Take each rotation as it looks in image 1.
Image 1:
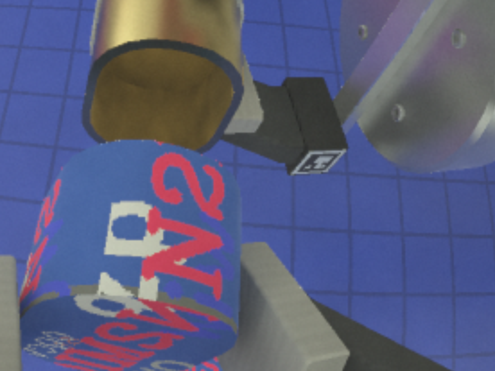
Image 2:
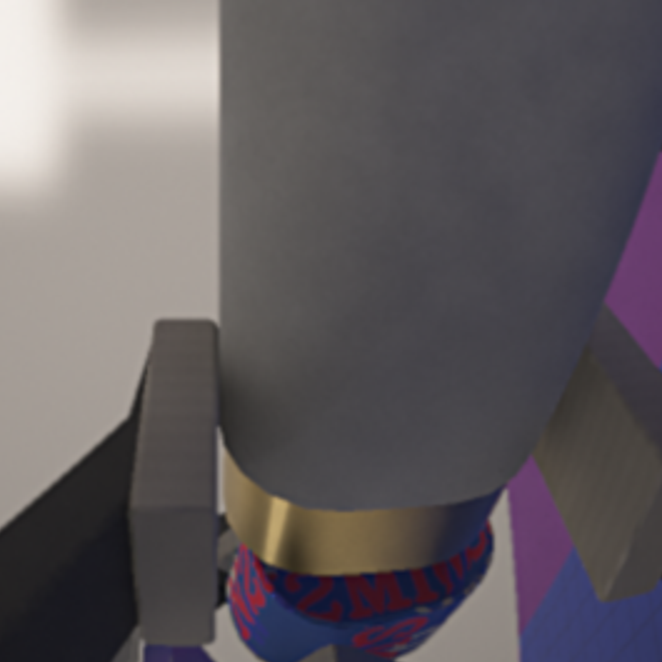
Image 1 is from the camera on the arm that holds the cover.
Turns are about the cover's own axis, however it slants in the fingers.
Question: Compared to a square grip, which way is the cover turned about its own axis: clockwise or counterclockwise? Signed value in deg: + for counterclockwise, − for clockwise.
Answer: -12
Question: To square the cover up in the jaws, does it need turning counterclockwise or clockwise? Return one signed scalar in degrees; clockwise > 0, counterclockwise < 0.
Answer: -12
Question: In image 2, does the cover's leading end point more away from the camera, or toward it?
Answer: toward
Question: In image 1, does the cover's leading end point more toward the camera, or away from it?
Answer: away
